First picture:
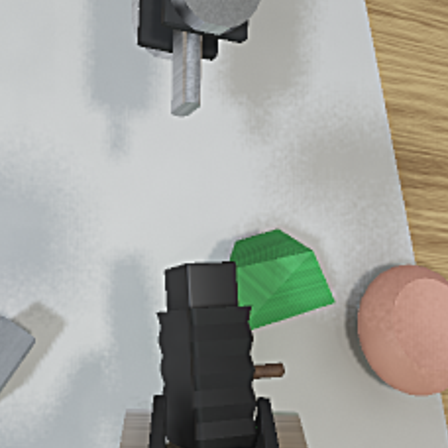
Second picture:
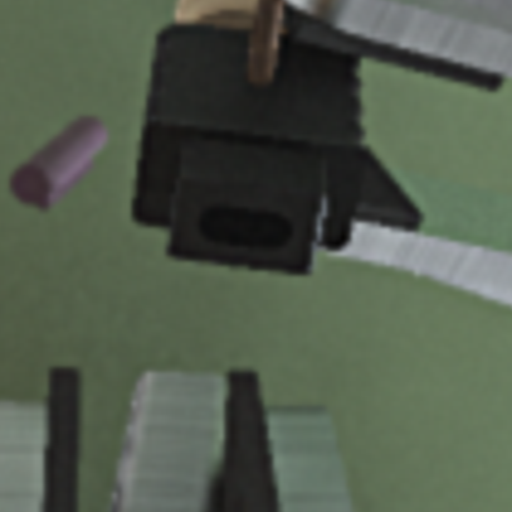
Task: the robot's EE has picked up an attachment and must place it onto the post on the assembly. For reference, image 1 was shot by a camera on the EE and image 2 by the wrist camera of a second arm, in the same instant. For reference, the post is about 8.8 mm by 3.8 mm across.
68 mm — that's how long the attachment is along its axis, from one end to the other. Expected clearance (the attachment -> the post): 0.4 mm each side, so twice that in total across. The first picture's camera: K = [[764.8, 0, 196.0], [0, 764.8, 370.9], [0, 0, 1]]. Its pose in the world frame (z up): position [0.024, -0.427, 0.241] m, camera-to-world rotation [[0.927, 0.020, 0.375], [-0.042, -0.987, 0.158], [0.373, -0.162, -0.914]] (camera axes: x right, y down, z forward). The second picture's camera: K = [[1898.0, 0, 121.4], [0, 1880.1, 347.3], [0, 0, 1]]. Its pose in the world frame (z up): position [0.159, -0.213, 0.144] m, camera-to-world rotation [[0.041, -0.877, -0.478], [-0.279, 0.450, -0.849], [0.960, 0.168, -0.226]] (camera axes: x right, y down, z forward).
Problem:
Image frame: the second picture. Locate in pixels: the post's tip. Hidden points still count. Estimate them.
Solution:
(186, 392)
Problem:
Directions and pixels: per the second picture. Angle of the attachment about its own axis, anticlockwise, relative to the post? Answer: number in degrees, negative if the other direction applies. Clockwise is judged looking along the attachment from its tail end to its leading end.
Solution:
+5
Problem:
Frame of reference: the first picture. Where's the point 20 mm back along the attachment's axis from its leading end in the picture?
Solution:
(204, 369)
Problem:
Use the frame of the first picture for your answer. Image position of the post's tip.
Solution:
(185, 109)
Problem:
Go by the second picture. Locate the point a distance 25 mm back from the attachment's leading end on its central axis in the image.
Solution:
(251, 114)
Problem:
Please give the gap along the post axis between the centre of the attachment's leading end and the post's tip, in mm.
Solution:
30.7
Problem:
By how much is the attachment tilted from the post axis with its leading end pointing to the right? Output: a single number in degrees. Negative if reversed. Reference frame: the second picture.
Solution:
+2
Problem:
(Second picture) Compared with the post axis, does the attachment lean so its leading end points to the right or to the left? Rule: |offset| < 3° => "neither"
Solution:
neither
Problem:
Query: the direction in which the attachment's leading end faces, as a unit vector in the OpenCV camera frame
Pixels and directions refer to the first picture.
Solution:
[-0.06, -1.00, -0.07]
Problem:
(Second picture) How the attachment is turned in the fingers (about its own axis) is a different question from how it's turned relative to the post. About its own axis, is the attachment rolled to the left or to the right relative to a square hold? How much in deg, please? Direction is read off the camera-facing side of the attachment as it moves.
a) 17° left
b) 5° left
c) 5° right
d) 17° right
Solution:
a
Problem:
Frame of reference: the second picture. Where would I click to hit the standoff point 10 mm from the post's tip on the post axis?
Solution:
(195, 339)
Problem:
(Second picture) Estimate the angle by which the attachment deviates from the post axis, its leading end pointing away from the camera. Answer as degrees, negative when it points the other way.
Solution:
+6
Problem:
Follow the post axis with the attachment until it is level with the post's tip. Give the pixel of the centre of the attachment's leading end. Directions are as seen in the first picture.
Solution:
(202, 105)
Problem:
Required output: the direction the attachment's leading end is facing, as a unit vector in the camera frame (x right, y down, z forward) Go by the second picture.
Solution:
[-0.08, 0.56, -0.82]
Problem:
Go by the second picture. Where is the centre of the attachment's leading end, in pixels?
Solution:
(245, 227)
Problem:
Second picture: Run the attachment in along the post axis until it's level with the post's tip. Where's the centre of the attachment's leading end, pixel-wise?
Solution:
(225, 373)
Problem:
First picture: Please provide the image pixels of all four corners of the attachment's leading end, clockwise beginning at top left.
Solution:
(163, 269), (185, 262), (237, 261), (210, 267)
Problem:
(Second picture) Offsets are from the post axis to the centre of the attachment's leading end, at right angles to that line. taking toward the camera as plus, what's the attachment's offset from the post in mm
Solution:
+2.4 mm
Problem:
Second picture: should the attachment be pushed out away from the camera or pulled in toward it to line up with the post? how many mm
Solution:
pushed out away from the camera, 2.4 mm
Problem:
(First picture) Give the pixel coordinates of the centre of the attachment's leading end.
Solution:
(198, 265)
